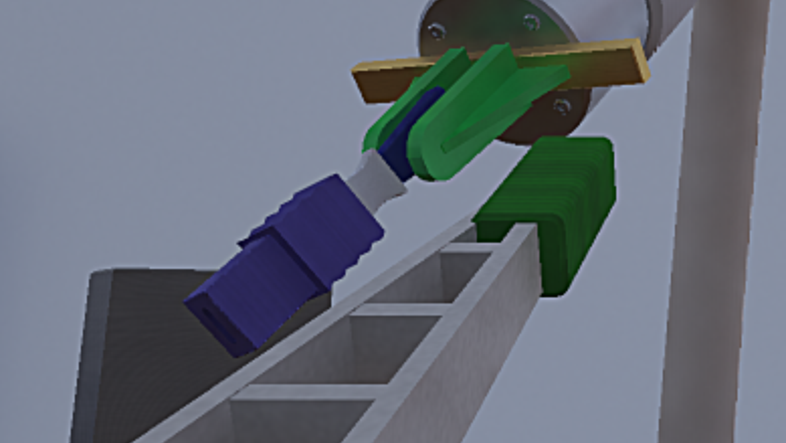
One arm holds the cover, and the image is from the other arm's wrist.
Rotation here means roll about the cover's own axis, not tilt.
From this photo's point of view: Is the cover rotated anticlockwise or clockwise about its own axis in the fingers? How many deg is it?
Anticlockwise, 19°
